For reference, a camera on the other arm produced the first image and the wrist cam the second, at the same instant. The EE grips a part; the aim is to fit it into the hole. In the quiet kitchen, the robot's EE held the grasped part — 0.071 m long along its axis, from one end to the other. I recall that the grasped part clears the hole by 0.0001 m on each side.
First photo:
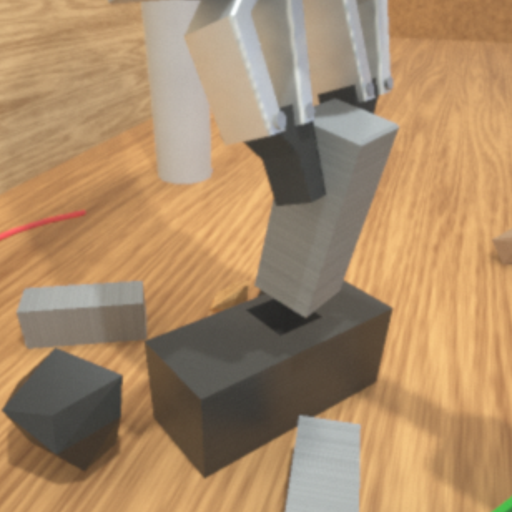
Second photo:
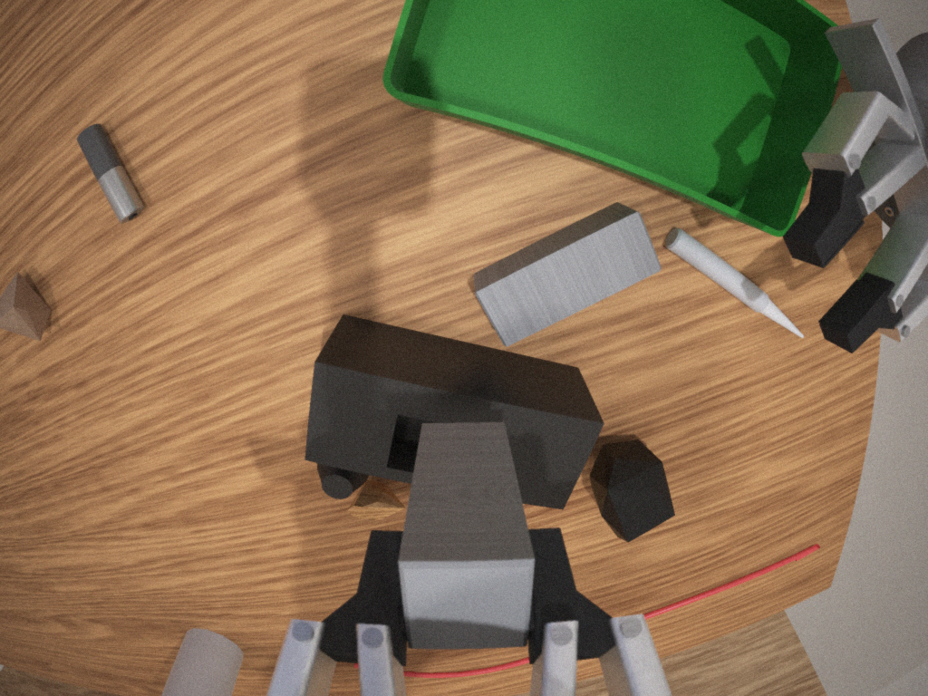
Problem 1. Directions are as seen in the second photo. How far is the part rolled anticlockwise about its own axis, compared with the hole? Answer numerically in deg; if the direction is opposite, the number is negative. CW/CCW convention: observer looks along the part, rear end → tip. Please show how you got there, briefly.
Across its tip, its midline runs from [427, 458] to [500, 457]
Matched to the hole, that would run from [428, 450] to [499, 465]
So it's rolled about 15° anticlockwise
Answer: 15
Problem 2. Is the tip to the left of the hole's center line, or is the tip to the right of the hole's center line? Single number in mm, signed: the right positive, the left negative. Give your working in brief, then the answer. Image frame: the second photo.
Tip at [463, 457], hole at [424, 448]
Gap along the axis ≈ 26.3 mm
Pushed straight in, it lands at [463, 415]
Its miss has a component of 37.0 px to the right
Scale that way ≈ 2.6 px/mm
Offset = 37.0 / 2.6 = 14.2 mm
Answer: 14.2
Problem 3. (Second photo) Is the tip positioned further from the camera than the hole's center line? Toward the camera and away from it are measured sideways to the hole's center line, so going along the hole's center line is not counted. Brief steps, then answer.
The second photo: tip at [463, 457], hole at [424, 448]
The first photo: tip at [297, 290], hole at [283, 313]
Let g be the gap along the axis, d the offset away from the second photo's camera, and s the offset to the right in the second photo
s ≈ 14.2 mm
In the second photo it looks 1.7 mm out along the axis: 0.6 g + 0.8 d - 0.05 s = 1.7
In the first photo it looks 4.8 mm across the axis (right is positive): -0.8 d - 0.6 s = 4.8
Solving: g = 26.2 mm, d = -16.6 mm
Answer: No
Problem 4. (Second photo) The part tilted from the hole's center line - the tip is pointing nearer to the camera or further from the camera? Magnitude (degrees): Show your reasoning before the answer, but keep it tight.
If it were straight, the part would be seen about 38° from end-on
It's seen about 27° from end-on
Its rear end leans 38 - 27 = 11° nearer to the camera, so its tip points further from the camera
Answer: Further, 11°
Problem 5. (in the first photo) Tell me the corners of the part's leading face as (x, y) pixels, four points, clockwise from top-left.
[257, 287], [290, 265], [335, 292], [304, 317]
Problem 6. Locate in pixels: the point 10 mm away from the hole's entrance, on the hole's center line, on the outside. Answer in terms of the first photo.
[285, 295]
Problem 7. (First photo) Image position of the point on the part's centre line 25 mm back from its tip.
[311, 239]
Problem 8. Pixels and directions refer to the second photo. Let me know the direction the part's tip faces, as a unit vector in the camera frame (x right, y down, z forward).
[-0.01, -0.24, 0.97]
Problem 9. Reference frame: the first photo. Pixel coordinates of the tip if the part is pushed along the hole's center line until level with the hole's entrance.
[292, 340]
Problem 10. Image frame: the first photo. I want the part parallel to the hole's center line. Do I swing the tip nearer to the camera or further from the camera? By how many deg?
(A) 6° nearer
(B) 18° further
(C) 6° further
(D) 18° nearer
A
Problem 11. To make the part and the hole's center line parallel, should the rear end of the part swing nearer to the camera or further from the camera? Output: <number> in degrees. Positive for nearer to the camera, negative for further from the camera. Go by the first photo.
-6
